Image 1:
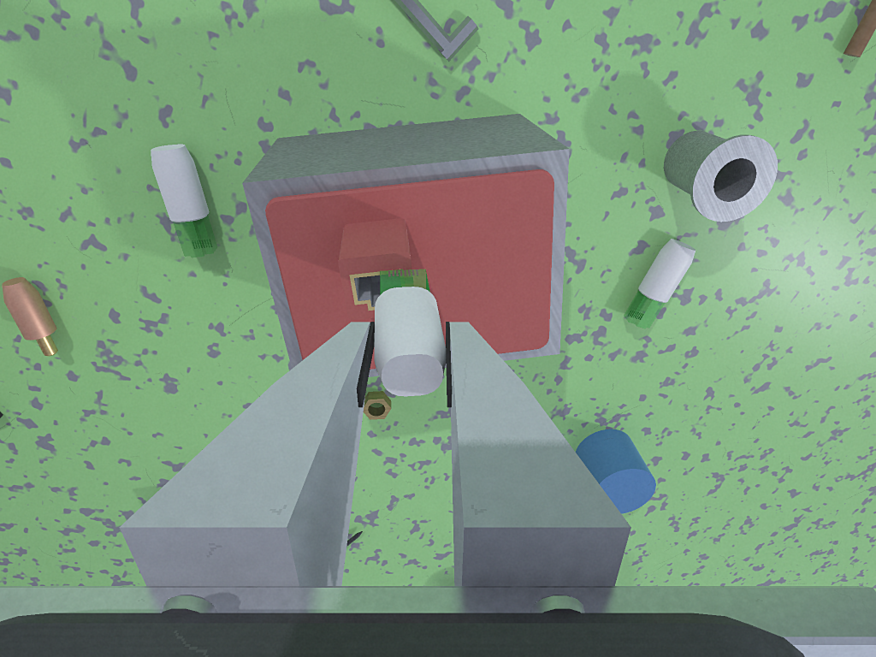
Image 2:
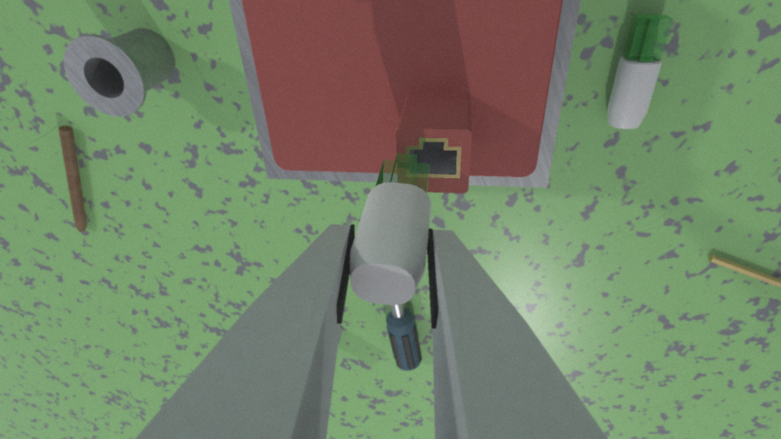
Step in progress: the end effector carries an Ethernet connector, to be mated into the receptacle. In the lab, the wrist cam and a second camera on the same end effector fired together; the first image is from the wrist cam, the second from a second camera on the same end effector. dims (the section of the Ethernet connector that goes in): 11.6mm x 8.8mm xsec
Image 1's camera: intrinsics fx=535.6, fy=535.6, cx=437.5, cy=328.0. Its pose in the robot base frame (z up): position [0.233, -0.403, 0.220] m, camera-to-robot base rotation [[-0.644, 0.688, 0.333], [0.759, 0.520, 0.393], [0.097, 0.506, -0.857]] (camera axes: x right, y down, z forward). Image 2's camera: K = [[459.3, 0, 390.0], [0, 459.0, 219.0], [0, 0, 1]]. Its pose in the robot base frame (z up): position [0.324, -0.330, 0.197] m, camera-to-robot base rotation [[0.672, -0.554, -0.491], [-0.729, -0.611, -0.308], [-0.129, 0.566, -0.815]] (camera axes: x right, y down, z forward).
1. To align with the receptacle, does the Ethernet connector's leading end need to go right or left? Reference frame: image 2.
Right

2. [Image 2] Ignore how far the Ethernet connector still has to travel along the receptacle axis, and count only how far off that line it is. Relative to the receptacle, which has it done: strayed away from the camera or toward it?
away

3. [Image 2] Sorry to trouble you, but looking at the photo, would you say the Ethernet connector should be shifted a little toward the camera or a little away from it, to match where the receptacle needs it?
toward

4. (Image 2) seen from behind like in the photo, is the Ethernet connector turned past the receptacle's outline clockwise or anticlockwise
clockwise

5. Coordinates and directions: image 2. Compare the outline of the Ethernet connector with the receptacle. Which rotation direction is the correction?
Counterclockwise
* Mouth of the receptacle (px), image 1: (378, 287)
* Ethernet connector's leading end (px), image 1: (403, 281)
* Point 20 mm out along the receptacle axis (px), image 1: (378, 325)
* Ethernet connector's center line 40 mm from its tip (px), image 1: (412, 370)
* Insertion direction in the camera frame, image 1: [-0.10, -0.51, 0.86]
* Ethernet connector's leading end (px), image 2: (406, 172)
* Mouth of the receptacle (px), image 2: (433, 162)
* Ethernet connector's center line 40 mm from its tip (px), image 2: (383, 278)
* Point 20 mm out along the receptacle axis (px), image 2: (428, 204)
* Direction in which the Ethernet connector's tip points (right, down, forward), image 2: [0.13, -0.57, 0.81]
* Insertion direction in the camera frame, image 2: [0.13, -0.57, 0.81]
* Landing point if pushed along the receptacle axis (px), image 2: (407, 168)
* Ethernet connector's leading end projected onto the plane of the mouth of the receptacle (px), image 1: (402, 277)

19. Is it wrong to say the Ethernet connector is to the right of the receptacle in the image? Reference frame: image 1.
No

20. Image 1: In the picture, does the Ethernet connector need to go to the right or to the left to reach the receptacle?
It needs to go to the left.
